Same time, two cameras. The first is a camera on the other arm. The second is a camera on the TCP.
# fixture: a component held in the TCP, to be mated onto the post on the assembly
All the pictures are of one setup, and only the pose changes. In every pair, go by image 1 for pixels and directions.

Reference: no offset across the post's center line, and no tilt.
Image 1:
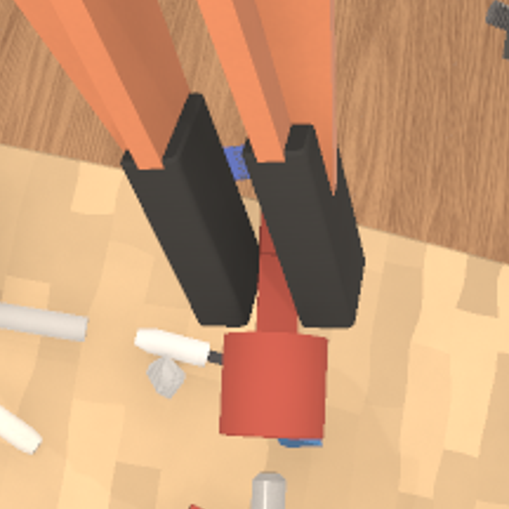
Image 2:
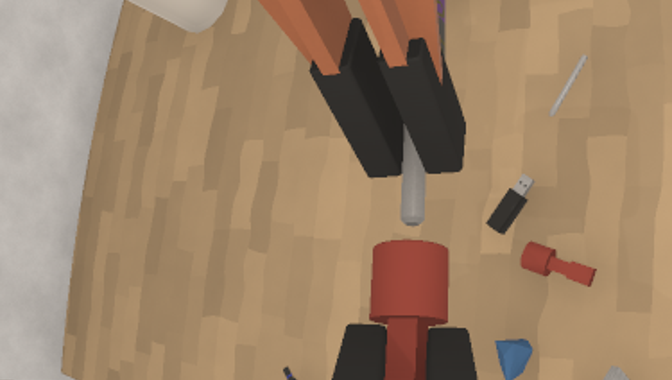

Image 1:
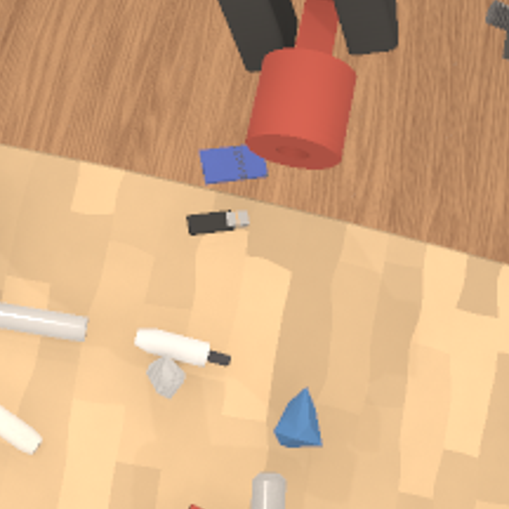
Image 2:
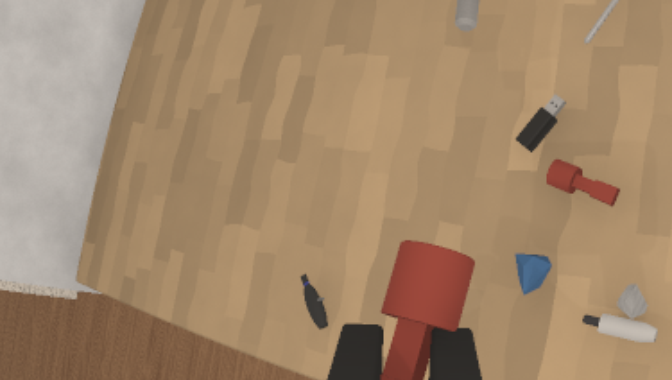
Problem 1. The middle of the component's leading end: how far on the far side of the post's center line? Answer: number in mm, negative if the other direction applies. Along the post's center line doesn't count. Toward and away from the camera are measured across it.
4.1
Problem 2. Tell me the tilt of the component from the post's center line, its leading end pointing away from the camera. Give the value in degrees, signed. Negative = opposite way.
-1.0
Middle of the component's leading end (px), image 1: (292, 152)
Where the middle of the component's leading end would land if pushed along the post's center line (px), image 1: (278, 472)

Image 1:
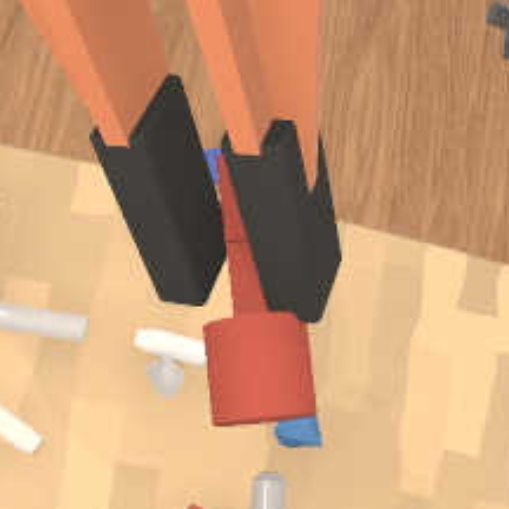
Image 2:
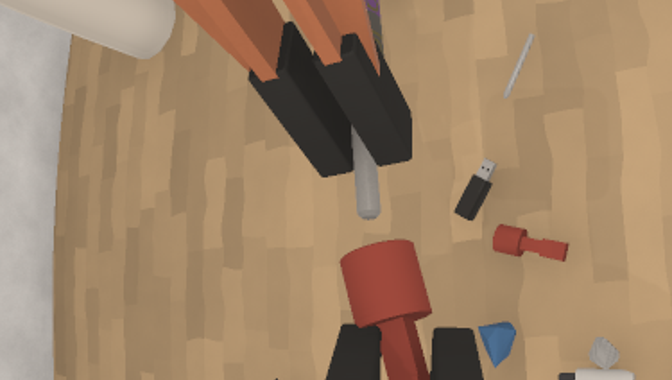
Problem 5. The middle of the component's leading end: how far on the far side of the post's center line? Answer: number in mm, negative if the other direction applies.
-0.3
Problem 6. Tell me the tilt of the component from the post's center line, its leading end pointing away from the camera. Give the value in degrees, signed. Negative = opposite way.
-2.9
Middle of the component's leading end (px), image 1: (265, 420)
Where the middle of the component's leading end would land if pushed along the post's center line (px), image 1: (262, 473)

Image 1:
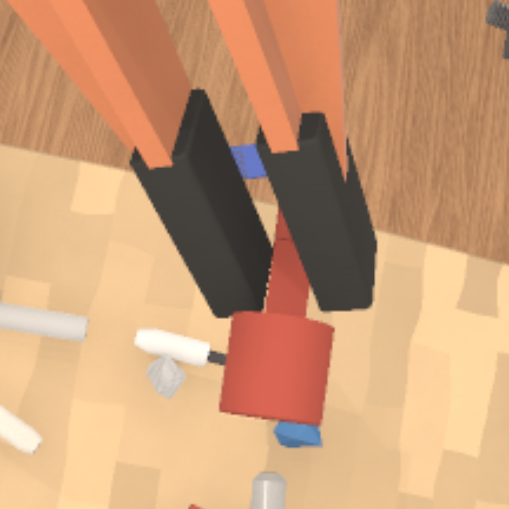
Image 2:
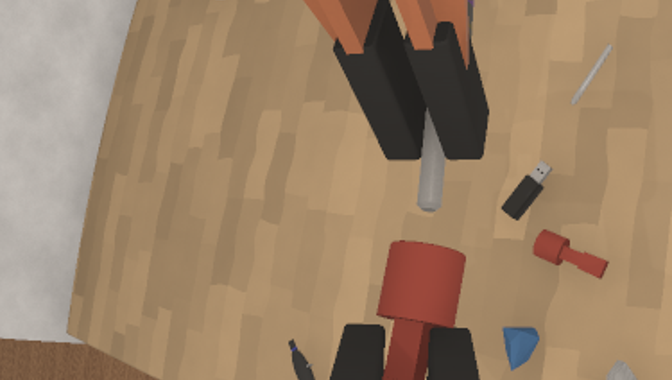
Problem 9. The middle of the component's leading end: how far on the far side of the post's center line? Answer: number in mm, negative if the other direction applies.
1.4
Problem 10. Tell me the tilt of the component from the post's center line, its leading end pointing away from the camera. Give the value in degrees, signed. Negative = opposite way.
-1.2
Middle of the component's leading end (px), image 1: (269, 419)
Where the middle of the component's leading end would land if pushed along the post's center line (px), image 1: (267, 472)

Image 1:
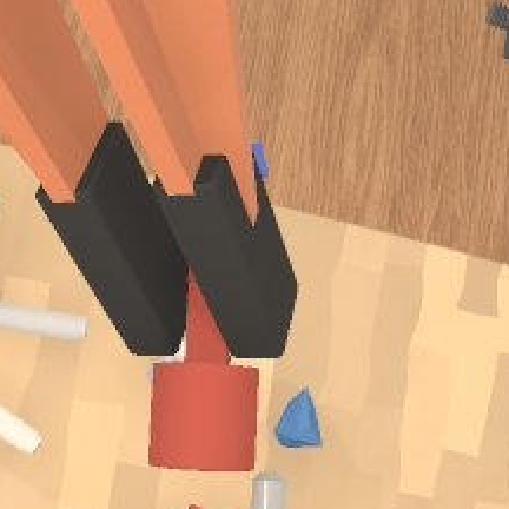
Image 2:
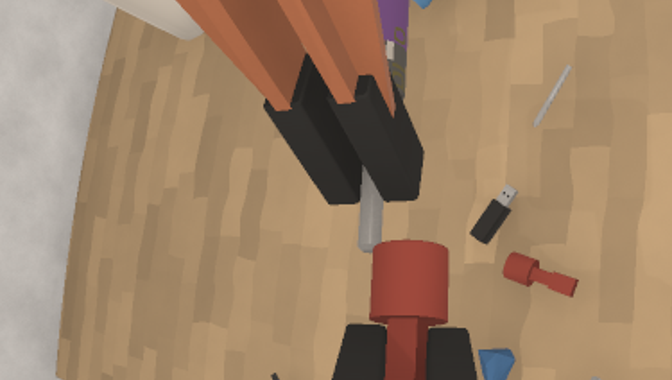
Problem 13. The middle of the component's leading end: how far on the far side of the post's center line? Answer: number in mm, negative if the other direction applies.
-1.8
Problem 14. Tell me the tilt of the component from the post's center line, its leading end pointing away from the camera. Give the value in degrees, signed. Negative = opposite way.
0.0
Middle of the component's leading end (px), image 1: (201, 467)
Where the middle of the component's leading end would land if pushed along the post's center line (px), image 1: (201, 470)
